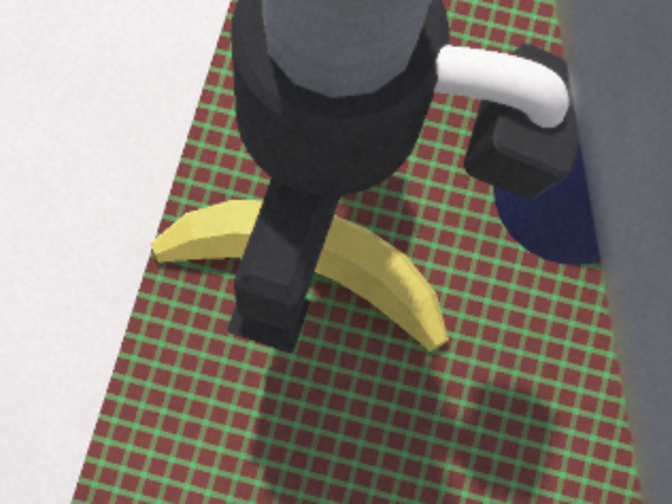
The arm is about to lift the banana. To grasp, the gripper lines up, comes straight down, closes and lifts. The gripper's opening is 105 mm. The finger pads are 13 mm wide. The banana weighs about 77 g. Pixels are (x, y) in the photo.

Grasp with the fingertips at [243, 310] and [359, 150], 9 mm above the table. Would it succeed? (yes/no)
yes
